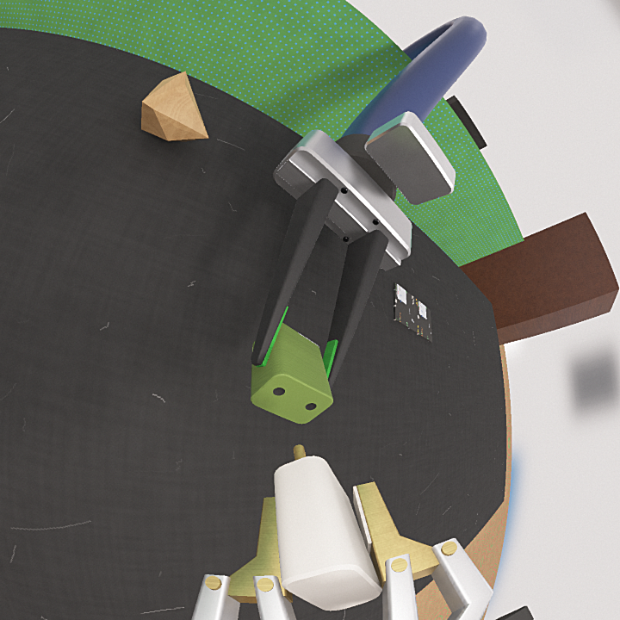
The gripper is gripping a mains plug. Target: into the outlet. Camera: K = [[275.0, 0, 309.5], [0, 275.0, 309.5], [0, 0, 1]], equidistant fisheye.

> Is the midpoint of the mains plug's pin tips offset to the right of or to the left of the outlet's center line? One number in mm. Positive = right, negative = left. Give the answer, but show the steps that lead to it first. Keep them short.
Tip at (308,463), outlet at (295,399)
Gap along the axis ≈ 27.8 mm
Pushed straight in, it lands at (300,412)
Its miss has a component of 3.0 px right
Scale that way ≈ 2.15 px/mm
Offset = 3.0 / 2.15 = 1.4 mm
Answer: 1.4
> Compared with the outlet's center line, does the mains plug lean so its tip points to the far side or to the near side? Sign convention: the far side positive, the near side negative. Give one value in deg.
21
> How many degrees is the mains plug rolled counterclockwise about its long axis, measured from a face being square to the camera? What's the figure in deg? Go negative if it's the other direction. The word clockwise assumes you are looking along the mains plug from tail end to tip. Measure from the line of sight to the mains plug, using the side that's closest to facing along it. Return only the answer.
15
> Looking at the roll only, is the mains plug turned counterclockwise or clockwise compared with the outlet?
Clockwise
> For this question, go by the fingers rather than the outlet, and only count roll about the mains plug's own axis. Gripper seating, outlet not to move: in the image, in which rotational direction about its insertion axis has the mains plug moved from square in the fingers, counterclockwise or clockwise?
Counterclockwise
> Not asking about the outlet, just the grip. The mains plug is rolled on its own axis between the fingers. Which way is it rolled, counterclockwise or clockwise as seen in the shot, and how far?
Counterclockwise, 16°
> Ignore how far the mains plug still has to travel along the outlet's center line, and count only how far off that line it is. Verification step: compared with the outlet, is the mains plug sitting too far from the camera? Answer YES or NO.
YES
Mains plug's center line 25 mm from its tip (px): (317,507)
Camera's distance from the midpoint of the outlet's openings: 12.6 cm
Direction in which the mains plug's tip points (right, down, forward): [-0.14, -0.17, 0.98]
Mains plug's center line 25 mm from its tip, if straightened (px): (317,518)
